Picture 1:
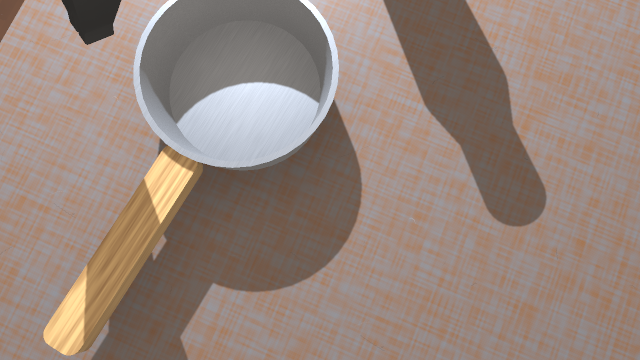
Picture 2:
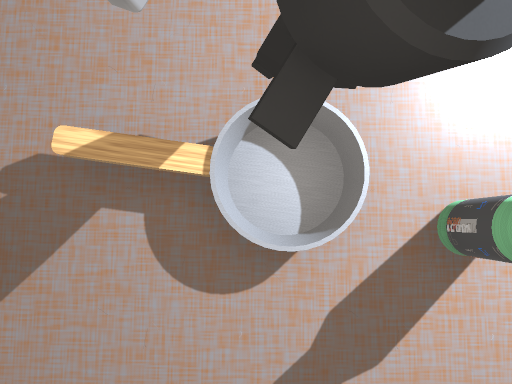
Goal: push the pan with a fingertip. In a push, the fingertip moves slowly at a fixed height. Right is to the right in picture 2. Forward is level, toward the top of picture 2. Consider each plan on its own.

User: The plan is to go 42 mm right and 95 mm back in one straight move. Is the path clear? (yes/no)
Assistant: yes

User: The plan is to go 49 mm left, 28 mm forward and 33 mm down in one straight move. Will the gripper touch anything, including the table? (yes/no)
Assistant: no

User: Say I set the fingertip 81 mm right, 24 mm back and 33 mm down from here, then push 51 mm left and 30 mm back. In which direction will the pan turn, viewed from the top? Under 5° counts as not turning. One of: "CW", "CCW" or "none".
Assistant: none

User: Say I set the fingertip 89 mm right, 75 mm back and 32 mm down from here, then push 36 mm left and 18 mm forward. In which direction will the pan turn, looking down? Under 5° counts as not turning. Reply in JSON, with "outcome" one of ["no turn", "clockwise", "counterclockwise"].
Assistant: {"outcome": "counterclockwise"}

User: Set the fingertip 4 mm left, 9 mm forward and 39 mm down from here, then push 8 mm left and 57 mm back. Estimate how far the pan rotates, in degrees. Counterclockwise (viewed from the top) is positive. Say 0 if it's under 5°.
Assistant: 15

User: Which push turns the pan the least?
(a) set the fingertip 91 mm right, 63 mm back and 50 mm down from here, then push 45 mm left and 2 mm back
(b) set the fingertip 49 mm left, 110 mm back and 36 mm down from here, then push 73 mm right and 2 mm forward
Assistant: (a)
